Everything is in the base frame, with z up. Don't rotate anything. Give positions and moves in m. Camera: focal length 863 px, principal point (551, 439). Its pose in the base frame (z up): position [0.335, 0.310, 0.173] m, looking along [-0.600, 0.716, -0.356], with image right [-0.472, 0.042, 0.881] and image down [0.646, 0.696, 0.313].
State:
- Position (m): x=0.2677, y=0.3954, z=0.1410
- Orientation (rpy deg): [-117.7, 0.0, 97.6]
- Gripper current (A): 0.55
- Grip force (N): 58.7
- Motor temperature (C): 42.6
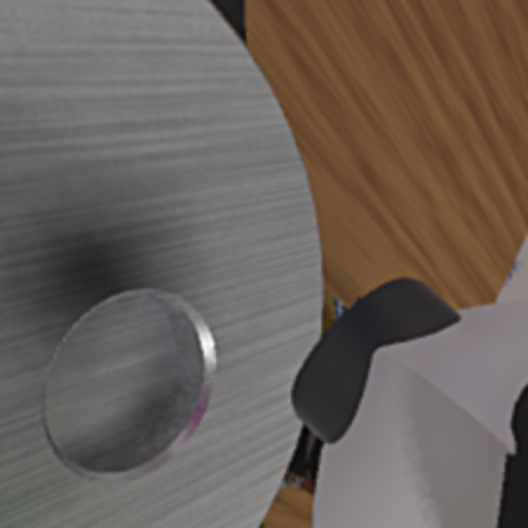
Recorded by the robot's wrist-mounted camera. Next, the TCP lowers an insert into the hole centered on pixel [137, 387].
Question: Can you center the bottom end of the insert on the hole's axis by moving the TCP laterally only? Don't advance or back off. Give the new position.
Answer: x=0.2853, y=0.3977, z=0.1410
